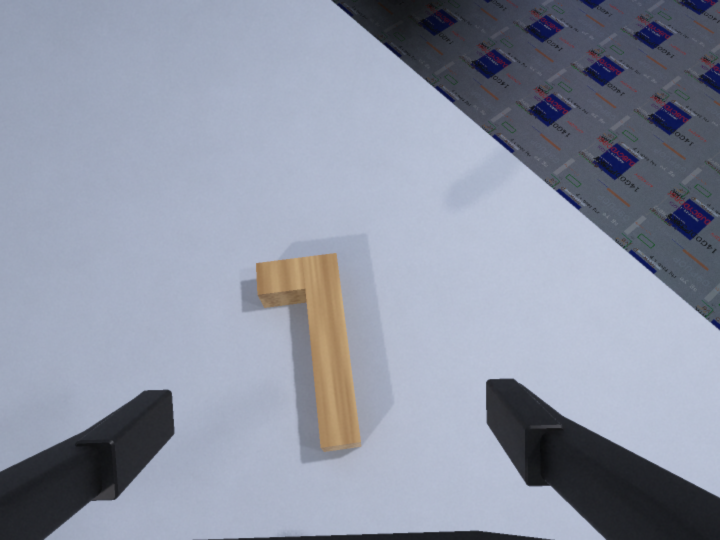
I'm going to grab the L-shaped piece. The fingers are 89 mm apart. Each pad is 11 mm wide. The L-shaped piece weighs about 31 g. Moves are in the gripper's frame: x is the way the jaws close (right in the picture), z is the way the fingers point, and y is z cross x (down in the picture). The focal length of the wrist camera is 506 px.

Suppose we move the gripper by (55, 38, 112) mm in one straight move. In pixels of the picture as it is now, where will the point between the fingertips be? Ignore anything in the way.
(452, 398)

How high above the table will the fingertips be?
13 mm

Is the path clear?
No

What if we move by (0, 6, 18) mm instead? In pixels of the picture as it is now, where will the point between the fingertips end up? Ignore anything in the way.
(333, 406)

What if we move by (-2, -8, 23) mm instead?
(327, 359)
